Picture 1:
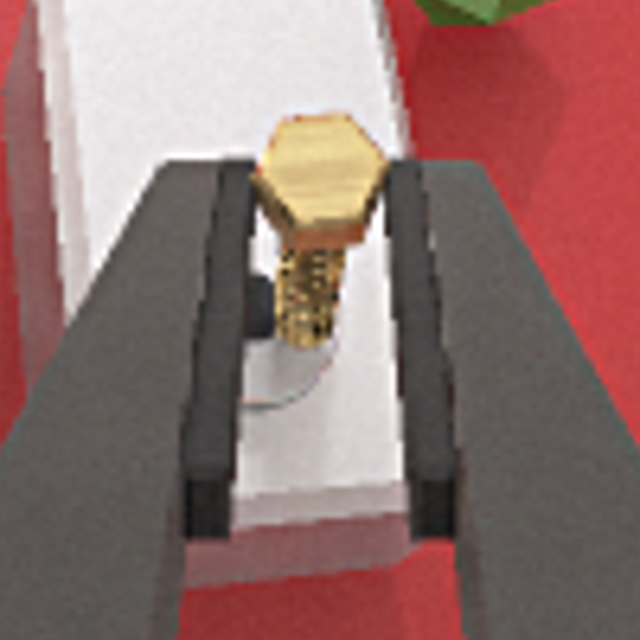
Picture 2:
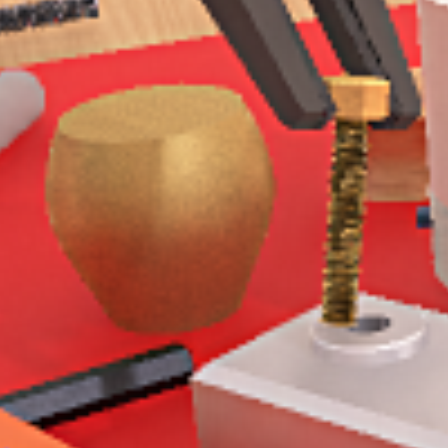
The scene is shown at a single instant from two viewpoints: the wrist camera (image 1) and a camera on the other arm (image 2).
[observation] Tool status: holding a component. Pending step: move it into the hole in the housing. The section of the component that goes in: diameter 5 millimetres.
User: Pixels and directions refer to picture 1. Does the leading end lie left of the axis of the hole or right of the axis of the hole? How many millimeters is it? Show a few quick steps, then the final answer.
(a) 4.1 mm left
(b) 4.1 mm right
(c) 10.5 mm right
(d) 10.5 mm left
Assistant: Leading end at [304, 320], hole at [250, 306]
Gap along the axis ≈ 1.3 mm
Pushed straight in, it lands at [299, 325]
Its miss has a component of 50.1 px right
Scale that way ≈ 12.1 px/mm
Offset = 50.1 / 12.1 = 4.1 mm
=> b
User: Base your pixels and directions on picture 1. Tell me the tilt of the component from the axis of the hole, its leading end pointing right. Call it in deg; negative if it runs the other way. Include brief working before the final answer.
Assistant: Leading end at [304, 320]
30 mm back along its center line: [320, 180]
If it were straight, that would be at [427, 168]
The difference has a component of 103.4 px left
At about 14.74 px/mm, that's 103.4 / 14.74 = 7.0 mm
Its back end leans asin(7.0 / 30) = 13° that way, so its leading end points right
=> 13
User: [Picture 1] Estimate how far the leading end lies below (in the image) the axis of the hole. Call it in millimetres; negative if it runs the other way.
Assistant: 1.2
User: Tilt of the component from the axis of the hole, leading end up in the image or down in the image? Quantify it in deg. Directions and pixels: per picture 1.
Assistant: up, 3°
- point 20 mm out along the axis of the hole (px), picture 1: [318, 210]
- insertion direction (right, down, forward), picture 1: [-0.28, 0.48, 0.83]
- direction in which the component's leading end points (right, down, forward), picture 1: [-0.04, 0.46, 0.89]
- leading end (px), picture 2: [338, 322]
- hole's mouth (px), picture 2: [369, 324]
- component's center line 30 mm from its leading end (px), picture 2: [354, 95]
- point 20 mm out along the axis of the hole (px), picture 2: [356, 182]
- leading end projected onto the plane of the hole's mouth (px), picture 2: [339, 331]
